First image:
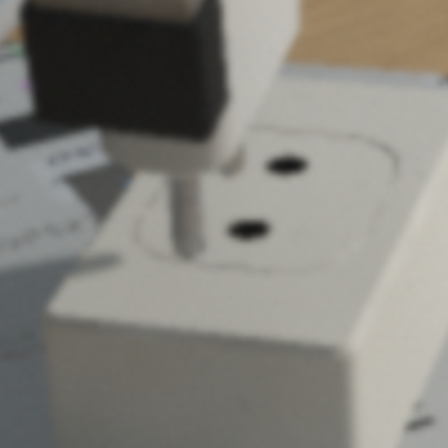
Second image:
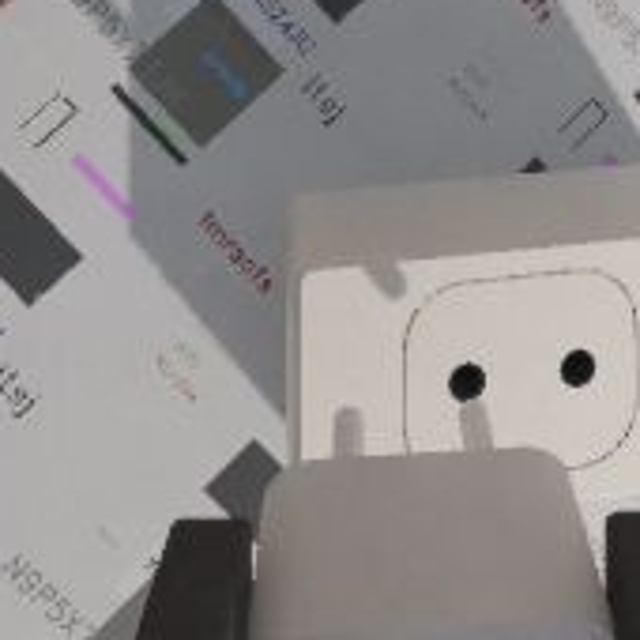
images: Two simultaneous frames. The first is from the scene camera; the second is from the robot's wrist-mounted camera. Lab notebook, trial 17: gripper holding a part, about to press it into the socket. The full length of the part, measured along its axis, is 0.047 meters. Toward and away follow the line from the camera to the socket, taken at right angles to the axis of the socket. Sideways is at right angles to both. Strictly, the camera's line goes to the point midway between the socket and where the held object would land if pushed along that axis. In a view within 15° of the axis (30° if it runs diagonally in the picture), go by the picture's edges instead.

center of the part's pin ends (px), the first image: [209, 209]
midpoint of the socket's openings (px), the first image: [267, 196]
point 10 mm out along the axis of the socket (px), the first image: [264, 132]
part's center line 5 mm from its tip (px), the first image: [207, 178]
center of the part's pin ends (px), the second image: [410, 414]
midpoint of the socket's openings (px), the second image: [523, 375]
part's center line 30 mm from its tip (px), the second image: [424, 583]
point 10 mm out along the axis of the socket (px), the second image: [541, 413]
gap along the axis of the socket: 8.8 mm
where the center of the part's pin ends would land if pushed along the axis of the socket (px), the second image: [401, 379]
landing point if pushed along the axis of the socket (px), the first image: [213, 267]
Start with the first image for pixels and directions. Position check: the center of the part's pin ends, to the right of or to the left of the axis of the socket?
left
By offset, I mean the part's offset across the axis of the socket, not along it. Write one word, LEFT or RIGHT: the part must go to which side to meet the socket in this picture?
RIGHT
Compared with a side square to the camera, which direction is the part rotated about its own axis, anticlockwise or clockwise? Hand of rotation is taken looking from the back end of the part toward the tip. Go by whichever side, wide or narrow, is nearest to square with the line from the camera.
clockwise
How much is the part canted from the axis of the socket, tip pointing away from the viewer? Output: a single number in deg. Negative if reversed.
7
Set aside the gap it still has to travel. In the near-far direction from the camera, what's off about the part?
It's too near the camera.
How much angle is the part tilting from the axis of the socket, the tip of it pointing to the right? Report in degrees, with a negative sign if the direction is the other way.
0
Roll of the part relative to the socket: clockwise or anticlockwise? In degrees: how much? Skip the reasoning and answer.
0°
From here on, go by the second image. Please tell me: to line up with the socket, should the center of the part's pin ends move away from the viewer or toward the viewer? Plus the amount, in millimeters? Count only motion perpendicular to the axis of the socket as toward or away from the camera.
away, 8.6 mm
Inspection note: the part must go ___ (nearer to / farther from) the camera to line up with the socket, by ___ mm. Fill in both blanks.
Farther from, 8.6 mm
